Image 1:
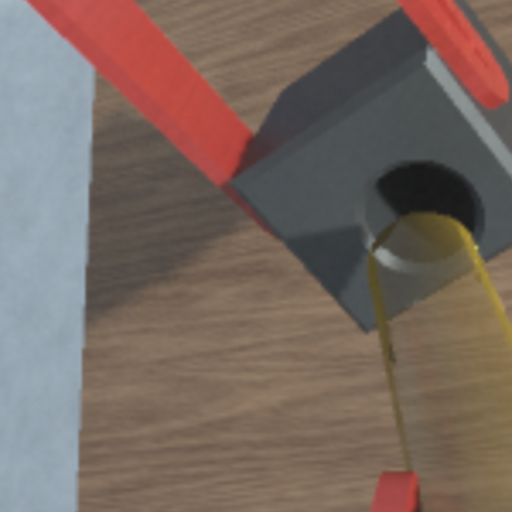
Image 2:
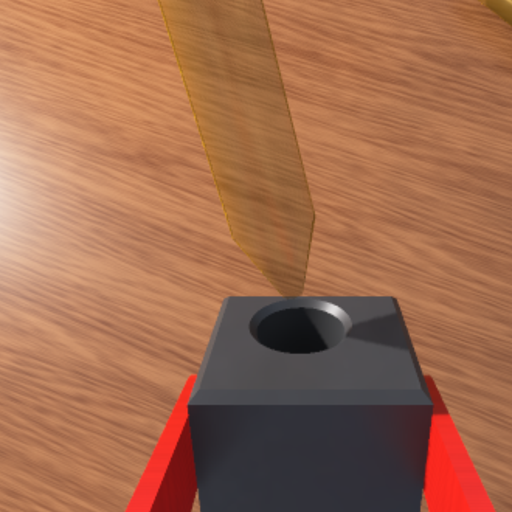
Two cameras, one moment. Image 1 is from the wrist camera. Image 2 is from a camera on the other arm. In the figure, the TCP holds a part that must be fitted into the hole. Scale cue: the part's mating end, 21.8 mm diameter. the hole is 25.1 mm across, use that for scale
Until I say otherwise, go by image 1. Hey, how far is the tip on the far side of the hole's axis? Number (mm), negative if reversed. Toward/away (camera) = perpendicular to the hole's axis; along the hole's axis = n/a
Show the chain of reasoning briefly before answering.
Image 1: tip at (410, 226), hole at (419, 218)
Image 2: tip at (292, 294), hole at (300, 323)
Let g be the gap along the axis, d the offset away from image 1's camera, and s the offset to the right in image 1
s ≈ -1.7 mm
In image 1 it looks 1.9 mm out along the axis: 0.48 g + 0.88 d + 0.01 s = 1.9
In image 2 it looks 7.8 mm out along the axis: 0.85 g + 0.35 d + 0.39 s = 7.8
Solving: g = 11.7 mm, d = -4.2 mm
So: -4.2
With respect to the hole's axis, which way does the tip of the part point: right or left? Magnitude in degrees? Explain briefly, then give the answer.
Tip at (410, 226)
50 mm back along its center line: (446, 340)
If it were straight, that would be at (381, 367)
The difference has a component of 58.6 px right
At about 5.97 px/mm, that's 58.6 / 5.97 = 9.8 mm
Its back end leans asin(9.8 / 50) = 11° that way, so its tip points left
So: 11° left
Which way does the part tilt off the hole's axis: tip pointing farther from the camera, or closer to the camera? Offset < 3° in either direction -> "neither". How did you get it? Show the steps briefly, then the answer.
Tip at (410, 226)
50 mm back along its center line: (446, 340)
If it were straight, that would be at (381, 367)
The difference has a component of 33.8 px closer to the camera
At about 4.89 px/mm, that's 33.8 / 4.89 = 6.9 mm
Its back end leans asin(6.9 / 50) = 8° that way, so its tip points farther from the camera
So: Farther
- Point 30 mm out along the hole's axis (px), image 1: (406, 290)
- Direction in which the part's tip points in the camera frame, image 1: [-0.21, -0.36, 0.91]
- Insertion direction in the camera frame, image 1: [0.01, -0.46, 0.89]
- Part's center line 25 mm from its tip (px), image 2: (268, 205)
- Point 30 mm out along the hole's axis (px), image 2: (299, 223)
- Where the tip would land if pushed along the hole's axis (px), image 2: (293, 331)
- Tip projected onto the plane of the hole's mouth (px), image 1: (415, 201)
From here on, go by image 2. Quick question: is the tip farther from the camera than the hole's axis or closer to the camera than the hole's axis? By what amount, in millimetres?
4.0 mm closer
